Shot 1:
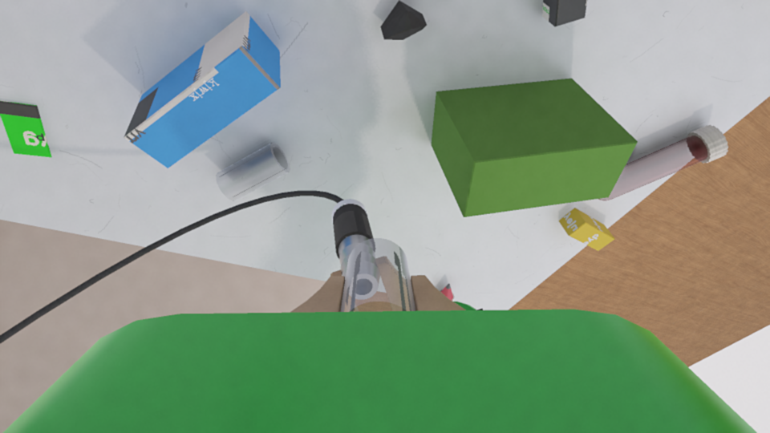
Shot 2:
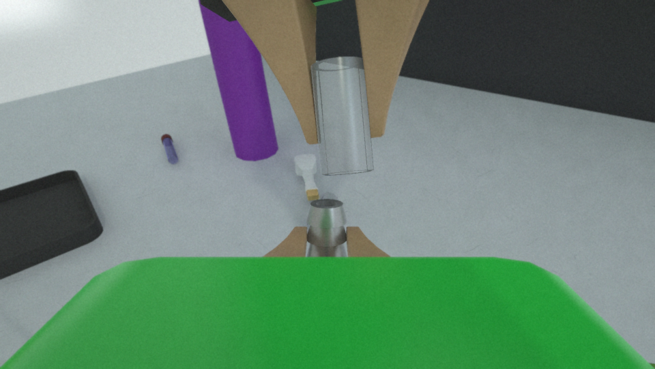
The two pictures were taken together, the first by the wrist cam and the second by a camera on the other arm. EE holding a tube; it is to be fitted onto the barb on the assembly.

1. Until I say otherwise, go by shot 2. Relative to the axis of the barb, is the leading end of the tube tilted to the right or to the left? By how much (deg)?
right, 5.9 degrees
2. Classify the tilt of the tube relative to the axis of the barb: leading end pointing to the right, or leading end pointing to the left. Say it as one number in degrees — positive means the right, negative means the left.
+5.9
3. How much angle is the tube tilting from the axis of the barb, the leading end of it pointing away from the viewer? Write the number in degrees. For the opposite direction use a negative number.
-8.7
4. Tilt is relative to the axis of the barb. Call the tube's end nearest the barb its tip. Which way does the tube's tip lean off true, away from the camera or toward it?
Toward
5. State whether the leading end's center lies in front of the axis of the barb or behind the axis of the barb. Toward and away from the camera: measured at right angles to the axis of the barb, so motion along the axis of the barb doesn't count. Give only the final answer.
behind
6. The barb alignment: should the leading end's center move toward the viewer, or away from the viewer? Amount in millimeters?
toward, 13 mm
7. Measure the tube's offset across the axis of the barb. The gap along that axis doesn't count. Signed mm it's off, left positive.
-8 mm
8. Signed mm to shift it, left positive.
8 mm
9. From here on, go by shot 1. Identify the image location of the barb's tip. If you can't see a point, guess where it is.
(362, 286)
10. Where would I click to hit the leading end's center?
(377, 265)
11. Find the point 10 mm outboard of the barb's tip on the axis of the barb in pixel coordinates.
(365, 303)
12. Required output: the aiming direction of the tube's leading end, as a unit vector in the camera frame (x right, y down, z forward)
[-0.02, -0.33, 0.94]
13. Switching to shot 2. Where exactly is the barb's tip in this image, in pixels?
(326, 203)
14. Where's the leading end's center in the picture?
(347, 172)
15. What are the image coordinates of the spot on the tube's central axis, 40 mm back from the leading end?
(337, 65)
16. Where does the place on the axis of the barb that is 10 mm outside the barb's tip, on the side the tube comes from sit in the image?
(326, 175)
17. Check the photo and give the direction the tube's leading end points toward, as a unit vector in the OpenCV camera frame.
[0.10, 0.99, 0.09]
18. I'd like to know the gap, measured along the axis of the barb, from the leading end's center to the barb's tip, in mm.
8 mm
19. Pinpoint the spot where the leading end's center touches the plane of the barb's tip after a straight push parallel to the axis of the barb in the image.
(347, 194)
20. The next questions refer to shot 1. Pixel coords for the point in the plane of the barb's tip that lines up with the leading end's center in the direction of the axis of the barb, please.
(374, 252)
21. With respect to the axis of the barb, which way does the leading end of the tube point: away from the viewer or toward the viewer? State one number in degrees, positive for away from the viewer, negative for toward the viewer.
+8.3
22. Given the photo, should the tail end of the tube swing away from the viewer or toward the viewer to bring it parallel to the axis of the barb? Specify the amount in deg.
away, 8.3 degrees
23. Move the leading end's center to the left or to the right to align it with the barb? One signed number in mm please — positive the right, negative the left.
-7
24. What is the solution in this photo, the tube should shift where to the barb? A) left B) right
A
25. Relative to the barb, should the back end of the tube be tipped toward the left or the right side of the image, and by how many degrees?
Toward the right side, 6.5 degrees
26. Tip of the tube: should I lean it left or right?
Left.
